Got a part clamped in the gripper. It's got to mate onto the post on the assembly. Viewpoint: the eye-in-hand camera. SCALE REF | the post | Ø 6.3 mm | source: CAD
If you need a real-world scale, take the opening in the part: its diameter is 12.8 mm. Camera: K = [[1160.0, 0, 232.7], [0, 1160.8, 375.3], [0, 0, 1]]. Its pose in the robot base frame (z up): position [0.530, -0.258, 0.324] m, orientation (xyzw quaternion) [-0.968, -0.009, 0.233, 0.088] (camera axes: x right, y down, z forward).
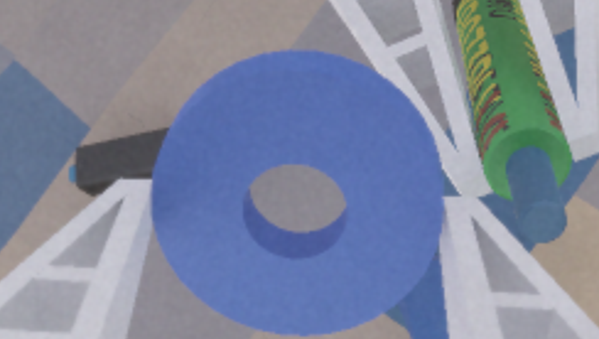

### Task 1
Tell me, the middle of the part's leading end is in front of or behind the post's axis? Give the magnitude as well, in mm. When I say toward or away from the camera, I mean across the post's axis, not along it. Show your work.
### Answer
Leading end at [299, 187], post at [543, 224]
Gap along the axis ≈ 4.4 mm
Pushed straight on, it lands at [301, 171]
Its miss has a component of 77.9 px toward the viewer
Scale that way ≈ 6.93 px/mm
Offset = 77.9 / 6.93 = 11.2 mm
=> in front, 11.2 mm
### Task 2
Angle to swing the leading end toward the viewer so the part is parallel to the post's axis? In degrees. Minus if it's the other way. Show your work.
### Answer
Leading end at [299, 187]
10 mm back along its center line: [292, 224]
If it were straight, that would be at [295, 224]
The difference has a component of 0.7 px toward the viewer
At about 7.5 px/mm, that's 0.7 / 7.5 = 0.1 mm
Its rear end leans asin(0.1 / 10) = 1° that way, so its leading end points away from the viewer
=> 1
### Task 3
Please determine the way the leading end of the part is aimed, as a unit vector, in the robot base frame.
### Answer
[-0.23, 0.71, -0.67]
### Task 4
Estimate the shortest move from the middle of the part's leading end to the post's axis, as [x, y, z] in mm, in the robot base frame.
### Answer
[27.6, -4.5, -16.3]
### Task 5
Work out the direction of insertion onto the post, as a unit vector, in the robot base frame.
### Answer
[-0.27, 0.71, -0.65]
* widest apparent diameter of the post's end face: 42 px
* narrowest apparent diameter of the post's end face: 35 px
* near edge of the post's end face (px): [542, 206]
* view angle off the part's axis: 26°
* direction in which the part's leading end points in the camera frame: [0.13, -0.57, 0.81]
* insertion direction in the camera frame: [0.10, -0.58, 0.81]
